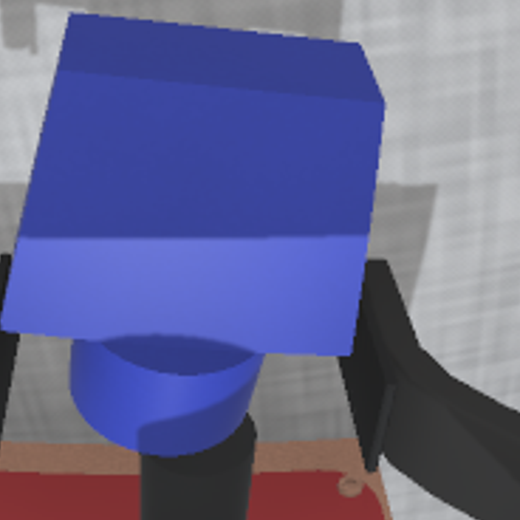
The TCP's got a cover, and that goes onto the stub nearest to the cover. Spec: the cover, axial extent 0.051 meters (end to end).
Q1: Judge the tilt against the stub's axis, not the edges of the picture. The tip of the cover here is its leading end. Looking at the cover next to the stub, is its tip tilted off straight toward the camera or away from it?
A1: Its tip is tilted off away from the camera.

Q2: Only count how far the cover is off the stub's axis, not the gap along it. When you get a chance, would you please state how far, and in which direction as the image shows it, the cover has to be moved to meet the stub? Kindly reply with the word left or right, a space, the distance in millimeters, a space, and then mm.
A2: right 5 mm

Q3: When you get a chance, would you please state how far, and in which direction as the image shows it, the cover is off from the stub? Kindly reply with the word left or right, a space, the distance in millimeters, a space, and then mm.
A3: left 5 mm

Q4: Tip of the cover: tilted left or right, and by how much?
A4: Left by 7°

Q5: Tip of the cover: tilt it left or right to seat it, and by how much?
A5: Right by 7°

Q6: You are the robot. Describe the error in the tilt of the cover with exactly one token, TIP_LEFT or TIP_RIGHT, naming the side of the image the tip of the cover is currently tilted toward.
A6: TIP_LEFT
